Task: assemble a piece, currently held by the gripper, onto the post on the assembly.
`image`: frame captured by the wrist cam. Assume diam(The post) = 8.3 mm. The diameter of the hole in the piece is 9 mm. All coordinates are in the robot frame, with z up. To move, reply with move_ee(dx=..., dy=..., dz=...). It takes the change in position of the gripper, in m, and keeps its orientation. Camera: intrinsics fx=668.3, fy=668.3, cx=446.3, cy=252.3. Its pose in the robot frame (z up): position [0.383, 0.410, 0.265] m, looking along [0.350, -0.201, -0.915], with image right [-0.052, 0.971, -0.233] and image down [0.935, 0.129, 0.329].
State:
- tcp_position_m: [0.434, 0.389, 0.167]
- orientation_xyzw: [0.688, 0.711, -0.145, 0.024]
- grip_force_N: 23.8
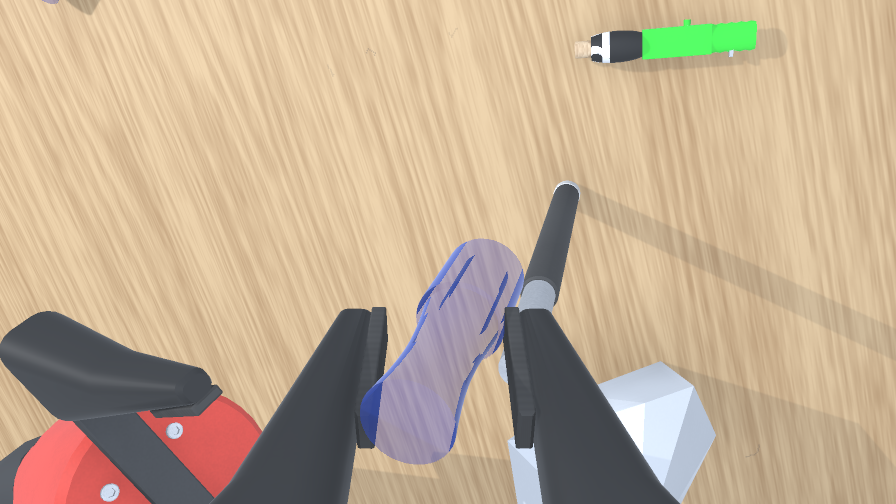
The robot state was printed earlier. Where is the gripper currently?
[0.434, 0.389, 0.167]
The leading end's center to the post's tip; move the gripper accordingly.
move_ee(dx=0.020, dy=0.008, dz=-0.001)
